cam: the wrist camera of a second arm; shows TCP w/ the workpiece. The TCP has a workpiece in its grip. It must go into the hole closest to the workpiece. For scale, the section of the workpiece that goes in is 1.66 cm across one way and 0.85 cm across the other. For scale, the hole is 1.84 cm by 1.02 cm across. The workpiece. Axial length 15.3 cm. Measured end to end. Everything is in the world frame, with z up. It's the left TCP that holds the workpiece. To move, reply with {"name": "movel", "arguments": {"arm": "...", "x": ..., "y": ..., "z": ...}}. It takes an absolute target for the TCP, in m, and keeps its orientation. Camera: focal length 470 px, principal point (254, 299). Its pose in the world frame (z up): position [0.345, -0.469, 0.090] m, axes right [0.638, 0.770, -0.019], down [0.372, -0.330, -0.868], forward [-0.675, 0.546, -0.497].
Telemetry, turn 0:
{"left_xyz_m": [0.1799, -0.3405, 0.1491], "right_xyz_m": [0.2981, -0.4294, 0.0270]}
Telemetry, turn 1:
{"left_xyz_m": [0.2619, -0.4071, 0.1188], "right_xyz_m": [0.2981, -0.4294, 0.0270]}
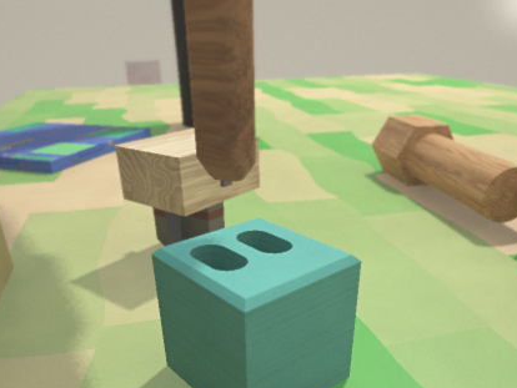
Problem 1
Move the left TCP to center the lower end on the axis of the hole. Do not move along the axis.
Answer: {"name": "movel", "arguments": {"arm": "left", "x": 0.2595, "y": -0.4092, "z": 0.1188}}
